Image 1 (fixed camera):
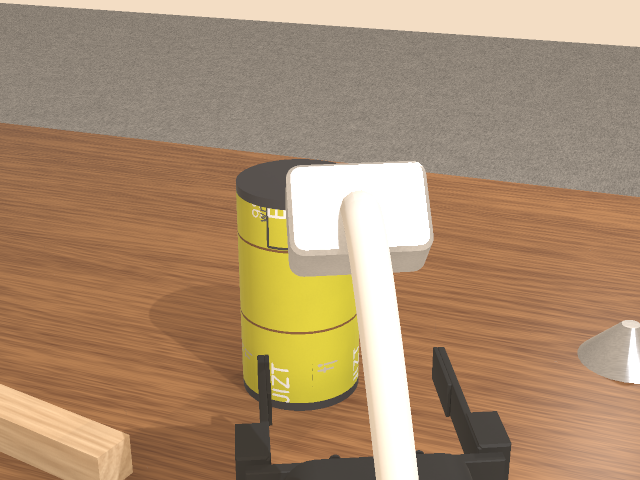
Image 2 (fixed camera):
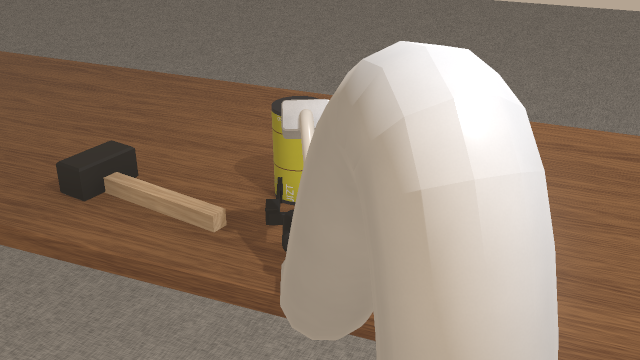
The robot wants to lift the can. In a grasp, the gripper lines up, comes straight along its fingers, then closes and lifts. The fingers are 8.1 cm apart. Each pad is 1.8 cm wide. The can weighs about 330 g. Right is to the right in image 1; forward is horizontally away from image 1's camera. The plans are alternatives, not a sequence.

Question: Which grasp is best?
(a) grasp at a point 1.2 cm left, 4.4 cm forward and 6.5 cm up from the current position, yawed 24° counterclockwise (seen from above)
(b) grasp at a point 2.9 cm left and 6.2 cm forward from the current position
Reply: (b)

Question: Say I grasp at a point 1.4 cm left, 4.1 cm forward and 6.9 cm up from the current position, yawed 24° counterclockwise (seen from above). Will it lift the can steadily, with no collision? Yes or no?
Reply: No

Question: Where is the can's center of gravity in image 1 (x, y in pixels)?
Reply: (299, 283)
